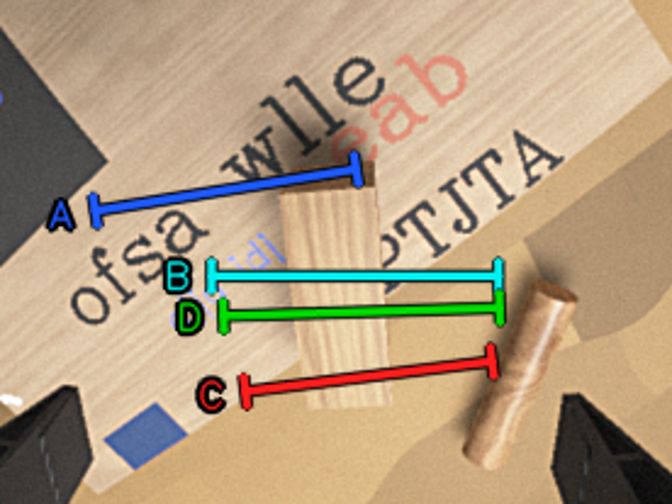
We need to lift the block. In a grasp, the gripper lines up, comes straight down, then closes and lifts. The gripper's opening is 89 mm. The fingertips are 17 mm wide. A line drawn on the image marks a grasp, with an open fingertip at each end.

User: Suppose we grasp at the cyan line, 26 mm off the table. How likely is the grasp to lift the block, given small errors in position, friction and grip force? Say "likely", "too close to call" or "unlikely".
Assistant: likely
